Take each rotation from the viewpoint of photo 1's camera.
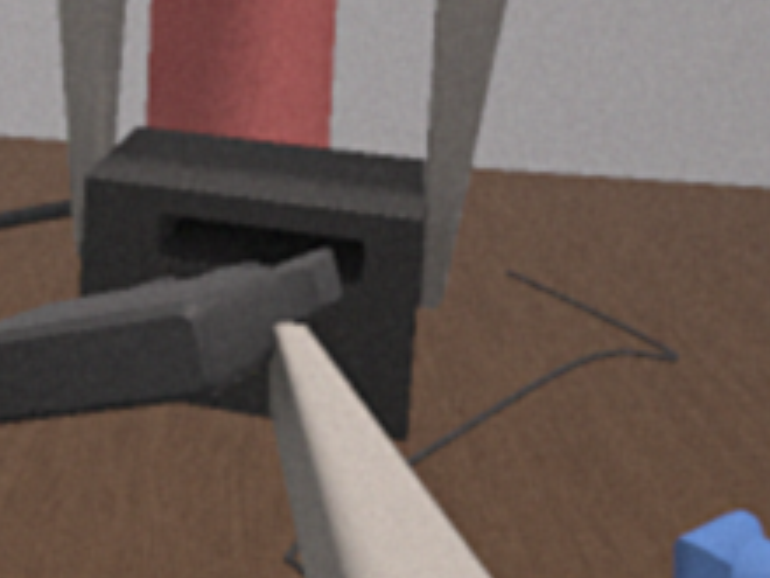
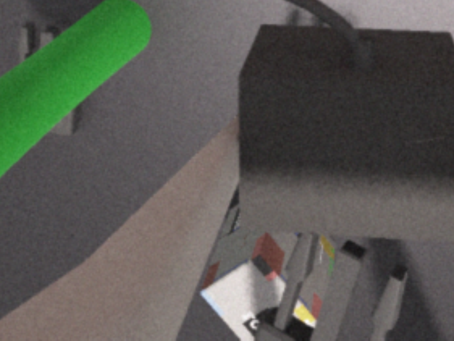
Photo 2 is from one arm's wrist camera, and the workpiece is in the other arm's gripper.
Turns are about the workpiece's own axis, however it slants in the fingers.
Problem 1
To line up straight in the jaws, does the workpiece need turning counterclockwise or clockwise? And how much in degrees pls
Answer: 18 degrees clockwise

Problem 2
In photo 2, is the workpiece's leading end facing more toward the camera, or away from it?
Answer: toward

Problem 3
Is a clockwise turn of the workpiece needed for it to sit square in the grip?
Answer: yes
